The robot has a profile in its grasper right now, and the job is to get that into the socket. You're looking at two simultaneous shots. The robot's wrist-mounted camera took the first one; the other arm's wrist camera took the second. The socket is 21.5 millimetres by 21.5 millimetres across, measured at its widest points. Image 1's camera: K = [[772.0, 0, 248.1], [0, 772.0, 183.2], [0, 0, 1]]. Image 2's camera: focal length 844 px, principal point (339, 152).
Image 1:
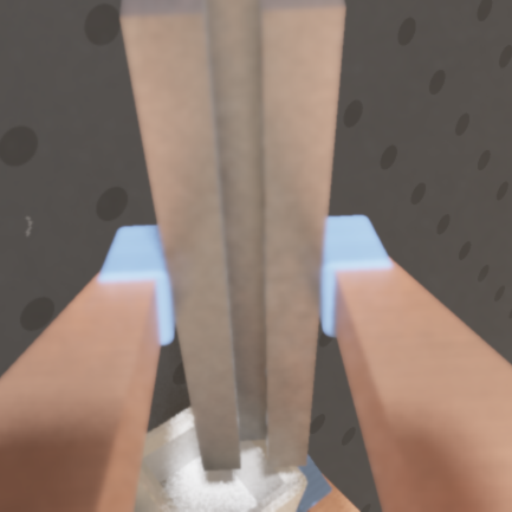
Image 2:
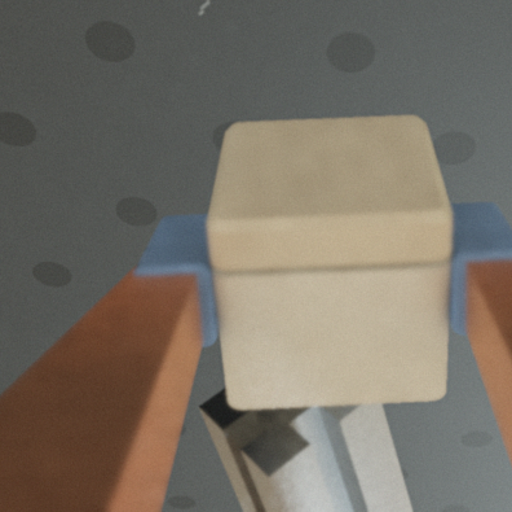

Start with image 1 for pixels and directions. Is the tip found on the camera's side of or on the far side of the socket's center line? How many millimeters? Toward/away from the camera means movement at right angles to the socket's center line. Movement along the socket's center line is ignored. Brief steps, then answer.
Image 1: tip at (252, 419), socket at (215, 466)
Image 2: tip at (286, 399), socket at (334, 335)
Let g be the gap along the axis, d the offset away from image 1's camera, and s the offset to the right in image 1
s ≈ 4.9 mm
In image 1 it looks 10.4 mm out along the axis: 0.47 g + 0.88 d - 0.03 s = 10.4
In image 2 it looks 9.0 mm out along the axis: 0.77 g - 0.39 d + 0.5 s = 9.0
Solving: g = 11.5 mm, d = 5.9 mm
Answer: 5.9 mm to the far side
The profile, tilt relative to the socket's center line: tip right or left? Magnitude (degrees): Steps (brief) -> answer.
Tip at (252, 419)
50 mm back along its center line: (245, 279)
If it were straight, that would be at (299, 254)
The difference has a component of 45.4 px left
At about 6.43 px/mm, that's 45.4 / 6.43 = 7.1 mm
Its back end leans asin(7.1 / 50) = 8° that way, so its tip points right
Answer: 8° right
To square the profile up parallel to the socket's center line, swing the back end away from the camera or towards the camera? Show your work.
Tip at (252, 419)
50 mm back along its center line: (245, 279)
If it were straight, that would be at (299, 254)
The difference has a component of 34.2 px towards the camera
At about 4.77 px/mm, that's 34.2 / 4.77 = 7.2 mm
Its back end leans asin(7.2 / 50) = 8° that way, so its tip points away from the camera
Answer: away
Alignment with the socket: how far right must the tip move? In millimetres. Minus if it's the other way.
-4.9
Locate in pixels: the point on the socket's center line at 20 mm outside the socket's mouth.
(227, 415)
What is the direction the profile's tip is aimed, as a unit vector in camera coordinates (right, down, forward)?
[0.02, 0.66, 0.75]
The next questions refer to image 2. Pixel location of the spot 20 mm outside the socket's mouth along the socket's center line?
(338, 437)
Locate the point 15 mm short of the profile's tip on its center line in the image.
(310, 467)
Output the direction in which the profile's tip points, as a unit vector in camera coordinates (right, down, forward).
[-0.23, -0.85, -0.47]
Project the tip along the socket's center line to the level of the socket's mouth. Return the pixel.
(281, 338)
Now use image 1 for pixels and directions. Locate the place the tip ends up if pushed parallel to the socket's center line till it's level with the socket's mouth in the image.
(244, 447)
